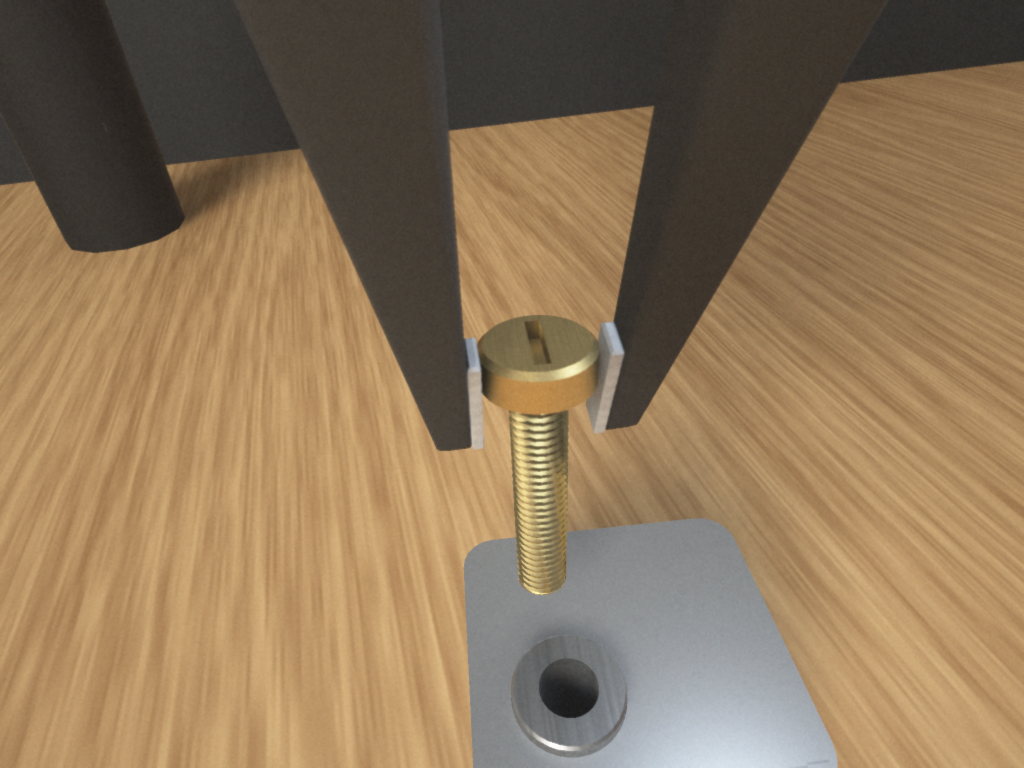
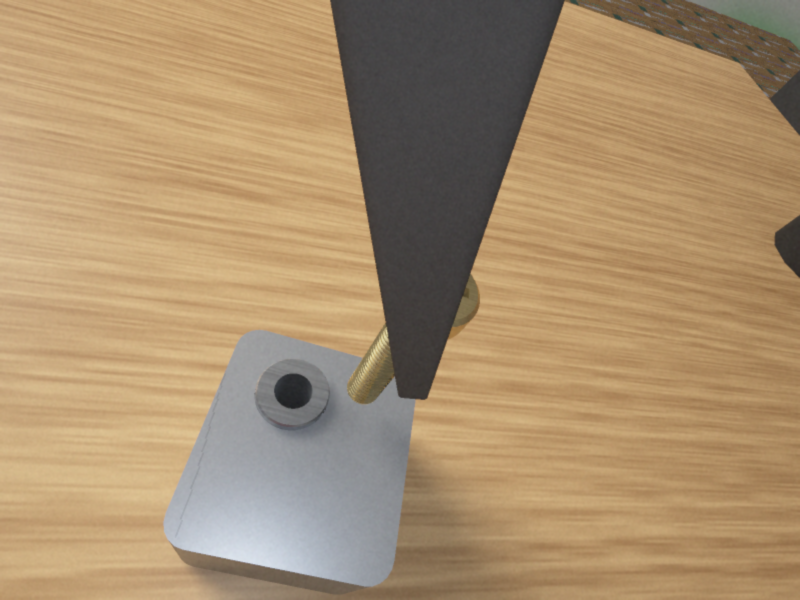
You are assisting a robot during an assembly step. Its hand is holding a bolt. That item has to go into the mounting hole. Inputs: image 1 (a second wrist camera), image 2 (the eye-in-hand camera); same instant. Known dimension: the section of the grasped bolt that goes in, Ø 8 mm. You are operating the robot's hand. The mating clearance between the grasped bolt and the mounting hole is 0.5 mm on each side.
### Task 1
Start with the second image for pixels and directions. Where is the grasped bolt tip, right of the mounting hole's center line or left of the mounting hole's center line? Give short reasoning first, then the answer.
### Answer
Tip at (362, 389), mounting hole at (293, 390)
Gap along the axis ≈ 6.6 mm
Pushed straight in, it lands at (356, 399)
Its miss has a component of 61.3 px right
Scale that way ≈ 4.16 px/mm
Offset = 61.3 / 4.16 = 14.7 mm
Answer: Right

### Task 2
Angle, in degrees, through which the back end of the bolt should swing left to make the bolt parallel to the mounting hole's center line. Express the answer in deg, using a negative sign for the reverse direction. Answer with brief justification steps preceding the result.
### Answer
Tip at (362, 389)
10 mm back along its center line: (375, 371)
If it were straight, that would be at (373, 370)
The difference has a component of 2.4 px right
At about 4.61 px/mm, that's 2.4 / 4.61 = 0.5 mm
Its back end leans asin(0.5 / 10) = 3° that way, so its tip points left
Answer: 3
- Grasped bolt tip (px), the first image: (542, 575)
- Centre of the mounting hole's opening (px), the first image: (568, 687)
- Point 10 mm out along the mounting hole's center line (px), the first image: (570, 651)
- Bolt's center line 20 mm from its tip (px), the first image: (540, 485)
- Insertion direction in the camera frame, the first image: [0.04, 0.79, 0.61]
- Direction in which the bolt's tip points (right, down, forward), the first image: [0.04, 0.82, 0.57]
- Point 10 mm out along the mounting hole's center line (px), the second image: (298, 372)
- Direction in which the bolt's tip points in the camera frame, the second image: [-0.34, 0.53, 0.77]
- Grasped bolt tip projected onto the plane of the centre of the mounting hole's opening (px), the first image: (542, 599)

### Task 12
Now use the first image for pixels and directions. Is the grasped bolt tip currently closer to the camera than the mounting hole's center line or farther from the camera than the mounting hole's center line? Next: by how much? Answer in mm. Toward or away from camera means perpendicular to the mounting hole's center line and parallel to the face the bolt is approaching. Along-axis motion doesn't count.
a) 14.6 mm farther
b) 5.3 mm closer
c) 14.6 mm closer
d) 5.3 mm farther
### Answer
a
